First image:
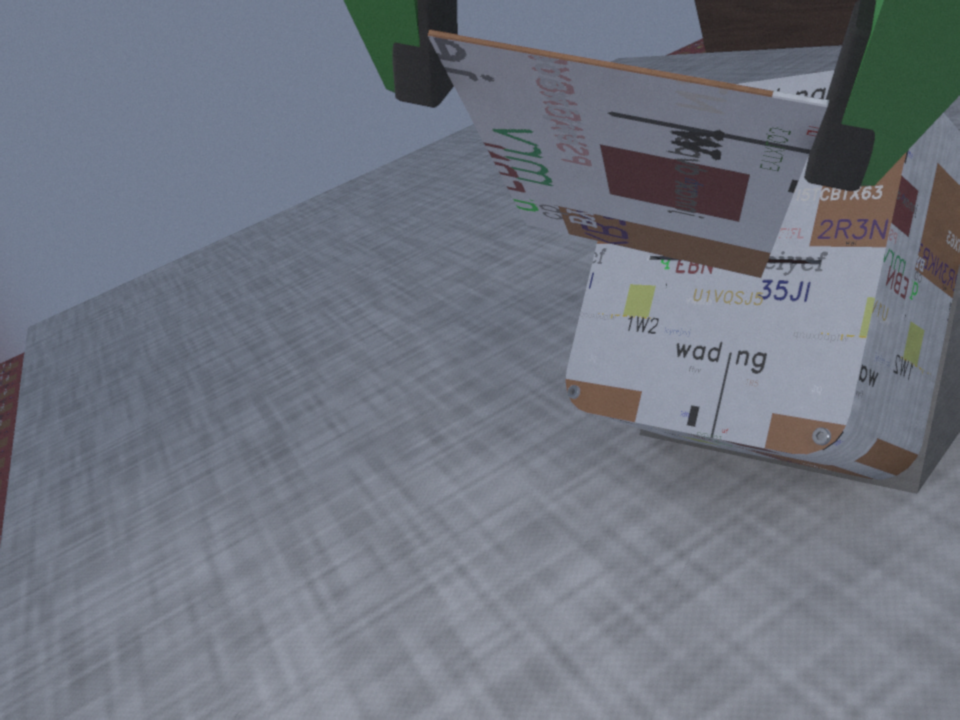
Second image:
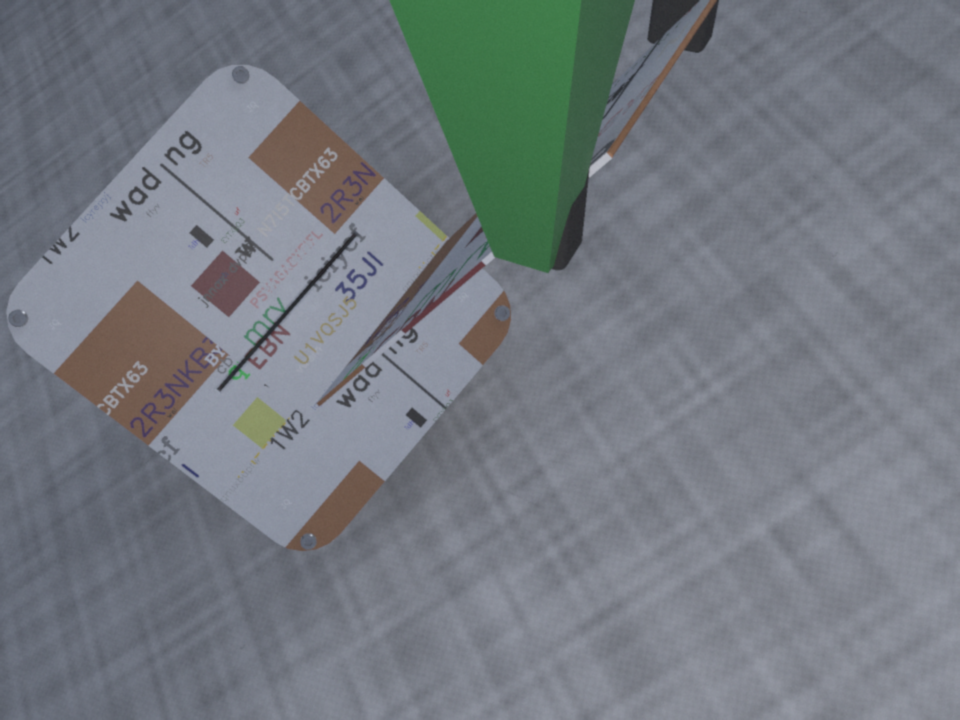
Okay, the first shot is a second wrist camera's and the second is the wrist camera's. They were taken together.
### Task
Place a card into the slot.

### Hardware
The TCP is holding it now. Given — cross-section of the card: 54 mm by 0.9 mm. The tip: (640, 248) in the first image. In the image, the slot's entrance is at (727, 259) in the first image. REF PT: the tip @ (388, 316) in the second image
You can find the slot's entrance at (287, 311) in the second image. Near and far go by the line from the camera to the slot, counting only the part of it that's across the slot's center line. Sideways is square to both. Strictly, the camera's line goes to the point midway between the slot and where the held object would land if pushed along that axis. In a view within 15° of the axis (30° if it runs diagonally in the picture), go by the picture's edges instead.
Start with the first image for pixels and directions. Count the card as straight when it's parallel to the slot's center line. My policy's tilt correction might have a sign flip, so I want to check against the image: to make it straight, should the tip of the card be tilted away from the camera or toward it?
The tip should be tilted toward the camera.

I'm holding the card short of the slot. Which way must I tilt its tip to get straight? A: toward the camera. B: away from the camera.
A

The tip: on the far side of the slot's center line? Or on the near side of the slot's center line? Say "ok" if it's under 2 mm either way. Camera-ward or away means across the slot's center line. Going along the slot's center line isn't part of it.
near side

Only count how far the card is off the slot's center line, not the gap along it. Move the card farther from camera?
Yes

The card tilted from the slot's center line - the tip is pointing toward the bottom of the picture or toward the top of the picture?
down

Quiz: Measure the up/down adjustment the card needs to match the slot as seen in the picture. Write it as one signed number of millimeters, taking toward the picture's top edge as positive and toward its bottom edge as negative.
+8.0 mm

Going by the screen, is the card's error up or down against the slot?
The error is down on the screen.

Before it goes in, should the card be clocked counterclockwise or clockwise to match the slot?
counterclockwise

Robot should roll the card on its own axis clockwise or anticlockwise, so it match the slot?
anticlockwise
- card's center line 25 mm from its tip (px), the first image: (635, 213)
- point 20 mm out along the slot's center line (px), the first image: (687, 236)
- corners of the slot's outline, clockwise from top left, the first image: (652, 255), (816, 259), (815, 263), (651, 259)
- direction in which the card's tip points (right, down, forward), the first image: [0.21, 0.16, 0.97]
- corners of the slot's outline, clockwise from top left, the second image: (351, 235), (355, 238), (222, 389), (219, 386)
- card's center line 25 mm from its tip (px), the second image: (448, 261)
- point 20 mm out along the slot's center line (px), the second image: (290, 313)
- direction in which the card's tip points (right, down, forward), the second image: [-0.53, 0.37, 0.76]
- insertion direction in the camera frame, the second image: [-0.24, -0.09, 0.97]
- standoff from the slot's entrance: 52.9 mm
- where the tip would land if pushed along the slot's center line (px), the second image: (360, 309)
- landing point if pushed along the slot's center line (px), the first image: (757, 310)

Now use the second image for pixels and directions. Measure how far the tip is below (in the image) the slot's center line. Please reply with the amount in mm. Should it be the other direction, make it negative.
-0.4
